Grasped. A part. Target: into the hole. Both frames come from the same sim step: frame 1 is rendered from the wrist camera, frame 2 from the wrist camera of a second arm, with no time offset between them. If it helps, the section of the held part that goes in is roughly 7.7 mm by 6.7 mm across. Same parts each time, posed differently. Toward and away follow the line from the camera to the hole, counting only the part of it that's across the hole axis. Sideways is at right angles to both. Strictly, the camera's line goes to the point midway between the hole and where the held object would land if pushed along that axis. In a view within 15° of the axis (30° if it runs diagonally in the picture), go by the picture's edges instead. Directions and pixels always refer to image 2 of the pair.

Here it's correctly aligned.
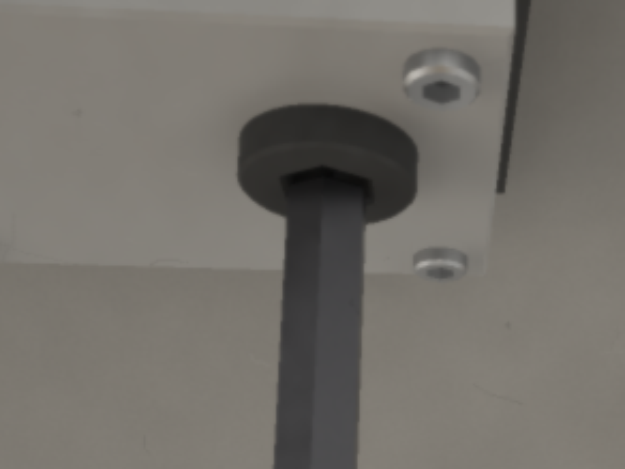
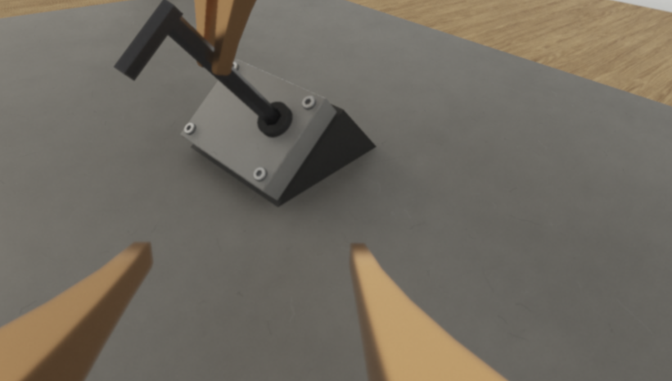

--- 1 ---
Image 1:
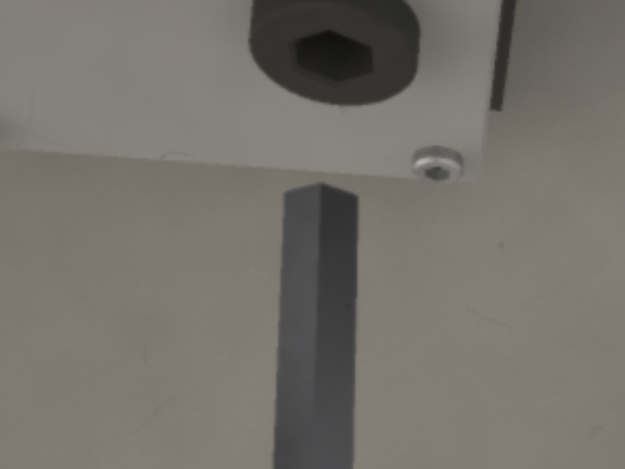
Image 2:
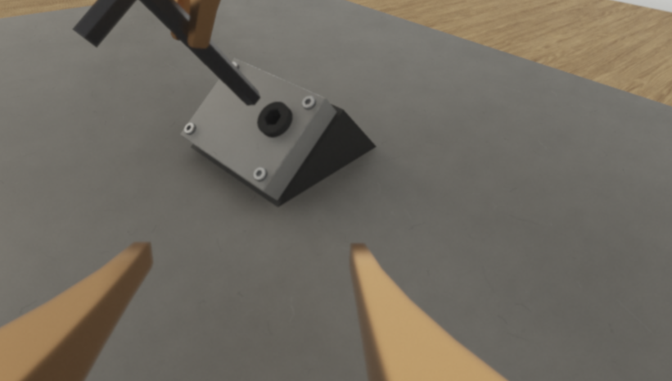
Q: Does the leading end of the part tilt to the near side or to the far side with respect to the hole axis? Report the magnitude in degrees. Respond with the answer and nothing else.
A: far side, 3 degrees
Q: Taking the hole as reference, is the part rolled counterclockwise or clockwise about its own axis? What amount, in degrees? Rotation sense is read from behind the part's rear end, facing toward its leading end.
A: clockwise, 3 degrees
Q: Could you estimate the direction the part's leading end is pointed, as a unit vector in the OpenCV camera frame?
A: [0.35, 0.35, 0.87]
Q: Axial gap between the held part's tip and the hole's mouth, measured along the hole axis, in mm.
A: 15 mm
